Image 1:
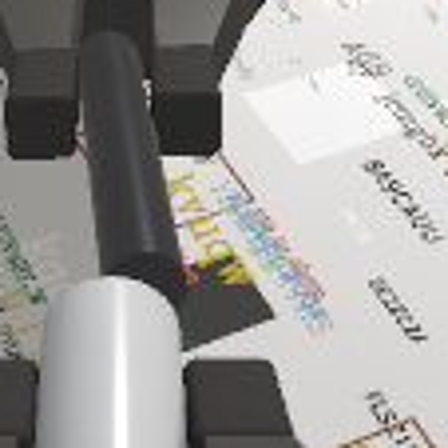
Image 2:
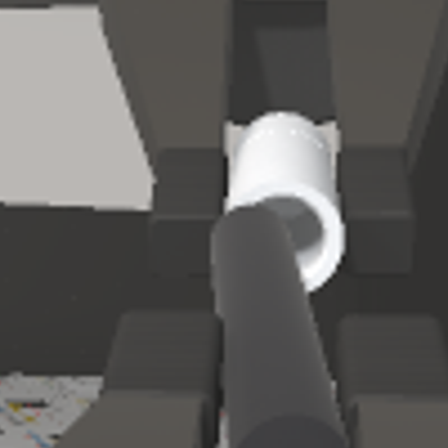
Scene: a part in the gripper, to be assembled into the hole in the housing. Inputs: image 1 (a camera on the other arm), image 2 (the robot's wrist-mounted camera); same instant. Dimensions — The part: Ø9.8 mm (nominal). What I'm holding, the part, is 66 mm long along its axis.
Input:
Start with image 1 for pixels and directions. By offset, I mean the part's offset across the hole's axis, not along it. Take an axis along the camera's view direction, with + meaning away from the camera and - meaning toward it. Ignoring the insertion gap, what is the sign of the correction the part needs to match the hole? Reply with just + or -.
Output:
+
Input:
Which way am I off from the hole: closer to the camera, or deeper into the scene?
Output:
Closer to the camera.
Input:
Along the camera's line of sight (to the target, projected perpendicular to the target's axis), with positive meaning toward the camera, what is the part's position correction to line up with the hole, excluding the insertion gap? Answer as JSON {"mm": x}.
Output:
{"mm": -1.3}
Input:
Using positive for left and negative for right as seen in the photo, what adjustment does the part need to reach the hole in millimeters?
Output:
+3.9 mm
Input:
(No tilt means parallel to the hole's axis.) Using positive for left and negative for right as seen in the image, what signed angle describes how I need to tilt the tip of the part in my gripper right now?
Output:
4°
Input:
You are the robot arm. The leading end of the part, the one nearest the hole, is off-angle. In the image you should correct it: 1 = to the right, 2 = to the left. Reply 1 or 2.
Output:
2
